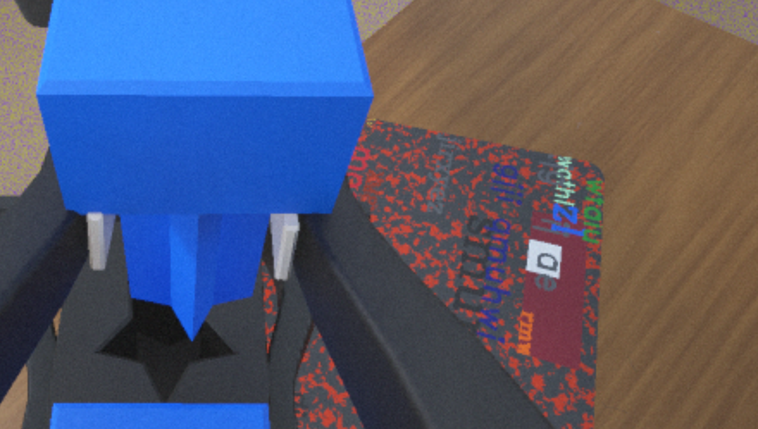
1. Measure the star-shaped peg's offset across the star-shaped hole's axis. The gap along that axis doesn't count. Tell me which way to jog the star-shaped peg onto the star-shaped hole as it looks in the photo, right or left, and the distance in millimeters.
Left, 5 millimeters
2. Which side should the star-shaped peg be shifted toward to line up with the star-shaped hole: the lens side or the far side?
the lens side
